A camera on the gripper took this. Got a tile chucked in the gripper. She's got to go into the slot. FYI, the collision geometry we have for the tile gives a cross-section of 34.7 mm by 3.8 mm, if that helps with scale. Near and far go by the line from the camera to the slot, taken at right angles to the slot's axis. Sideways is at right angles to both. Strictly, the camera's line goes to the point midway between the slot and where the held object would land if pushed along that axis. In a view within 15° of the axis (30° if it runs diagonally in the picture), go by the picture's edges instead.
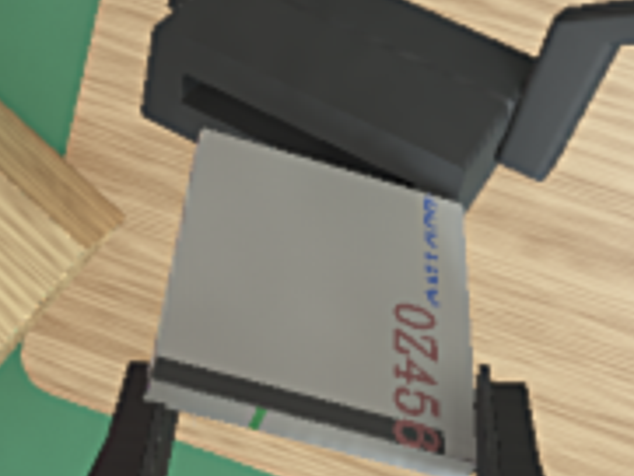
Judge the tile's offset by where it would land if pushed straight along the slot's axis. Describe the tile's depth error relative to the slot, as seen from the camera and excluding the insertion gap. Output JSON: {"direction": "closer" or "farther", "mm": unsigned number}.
{"direction": "closer", "mm": 8}
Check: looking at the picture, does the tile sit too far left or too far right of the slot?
Too far right
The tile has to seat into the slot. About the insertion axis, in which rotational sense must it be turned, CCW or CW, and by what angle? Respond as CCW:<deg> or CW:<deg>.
CCW:8
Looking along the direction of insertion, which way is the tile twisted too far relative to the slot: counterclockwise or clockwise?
clockwise
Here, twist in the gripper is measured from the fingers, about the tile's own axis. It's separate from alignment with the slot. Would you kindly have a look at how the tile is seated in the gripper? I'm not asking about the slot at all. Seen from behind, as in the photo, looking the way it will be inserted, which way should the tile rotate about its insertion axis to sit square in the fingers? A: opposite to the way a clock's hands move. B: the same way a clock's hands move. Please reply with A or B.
A
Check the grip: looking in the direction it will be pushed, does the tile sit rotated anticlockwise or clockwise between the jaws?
It sits rotated clockwise between the jaws.
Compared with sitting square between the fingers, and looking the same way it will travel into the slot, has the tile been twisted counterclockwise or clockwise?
clockwise
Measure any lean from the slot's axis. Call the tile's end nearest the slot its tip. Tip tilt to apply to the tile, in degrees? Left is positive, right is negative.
-22°
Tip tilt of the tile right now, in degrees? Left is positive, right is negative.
+22°
